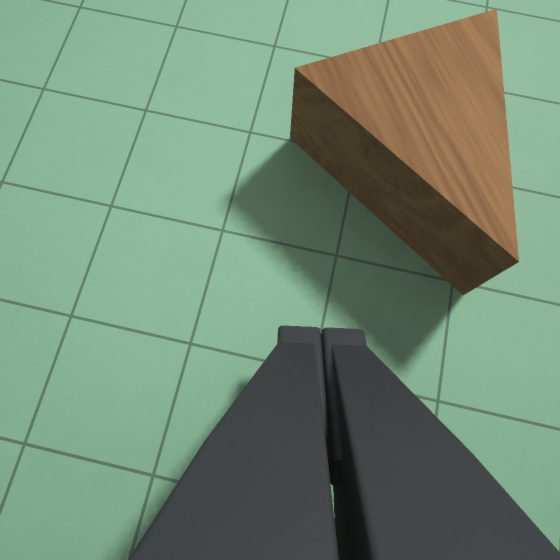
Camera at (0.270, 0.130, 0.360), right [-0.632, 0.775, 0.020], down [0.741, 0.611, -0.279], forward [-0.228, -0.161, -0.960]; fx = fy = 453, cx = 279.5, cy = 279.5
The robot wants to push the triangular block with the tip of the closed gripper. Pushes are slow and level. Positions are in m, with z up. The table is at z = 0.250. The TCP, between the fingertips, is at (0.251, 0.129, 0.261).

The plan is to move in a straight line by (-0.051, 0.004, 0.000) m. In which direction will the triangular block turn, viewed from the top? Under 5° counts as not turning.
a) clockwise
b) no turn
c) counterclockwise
c

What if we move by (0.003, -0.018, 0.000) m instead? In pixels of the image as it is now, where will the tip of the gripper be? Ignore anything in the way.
(247, 295)

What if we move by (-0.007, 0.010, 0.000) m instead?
(377, 341)
